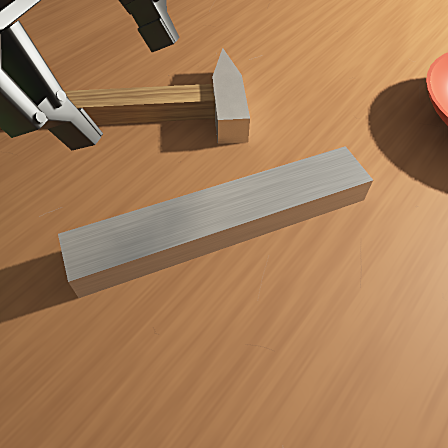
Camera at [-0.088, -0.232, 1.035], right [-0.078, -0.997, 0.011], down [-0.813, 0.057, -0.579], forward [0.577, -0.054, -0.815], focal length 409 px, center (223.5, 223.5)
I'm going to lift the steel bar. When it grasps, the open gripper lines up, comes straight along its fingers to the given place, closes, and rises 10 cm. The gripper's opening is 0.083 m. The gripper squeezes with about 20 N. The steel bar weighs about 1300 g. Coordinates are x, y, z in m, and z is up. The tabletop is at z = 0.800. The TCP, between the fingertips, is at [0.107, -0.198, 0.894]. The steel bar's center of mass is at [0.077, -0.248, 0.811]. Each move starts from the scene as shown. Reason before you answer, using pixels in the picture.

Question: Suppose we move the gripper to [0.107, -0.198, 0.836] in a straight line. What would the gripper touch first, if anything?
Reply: Path of the gripper's tip: [130, 88] to [145, 161]
Height above the table: 0.094 m to 0.036 m
Nothing is in the way.
Answer: Nothing

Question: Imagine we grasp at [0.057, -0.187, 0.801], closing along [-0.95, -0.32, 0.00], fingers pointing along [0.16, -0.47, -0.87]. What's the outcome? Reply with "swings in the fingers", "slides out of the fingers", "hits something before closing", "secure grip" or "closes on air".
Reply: Open fingertips: [118, 208] and [154, 307]
Their height above the table: 0.001 m
Way in: a finger hits the table at [139, 318].
Answer: hits something before closing
